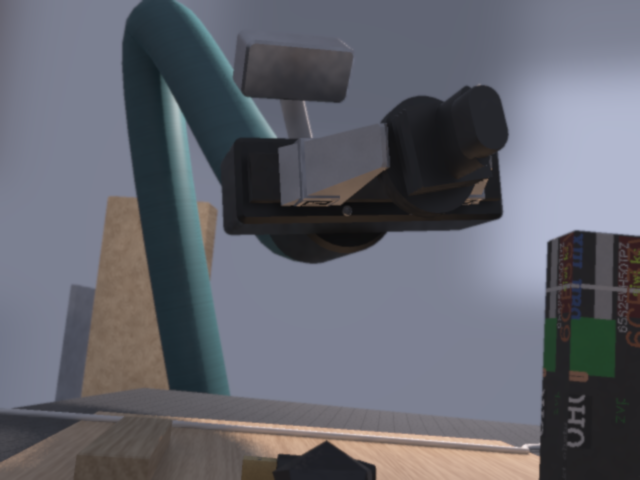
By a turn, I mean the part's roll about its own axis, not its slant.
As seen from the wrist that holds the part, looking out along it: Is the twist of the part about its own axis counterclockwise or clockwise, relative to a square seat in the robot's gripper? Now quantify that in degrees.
clockwise, 8.3 deg
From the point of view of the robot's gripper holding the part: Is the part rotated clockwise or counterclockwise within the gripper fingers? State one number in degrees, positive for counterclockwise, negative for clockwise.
-8.3
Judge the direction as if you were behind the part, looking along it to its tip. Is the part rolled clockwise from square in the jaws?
yes
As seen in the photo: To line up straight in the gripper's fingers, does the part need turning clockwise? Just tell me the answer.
yes
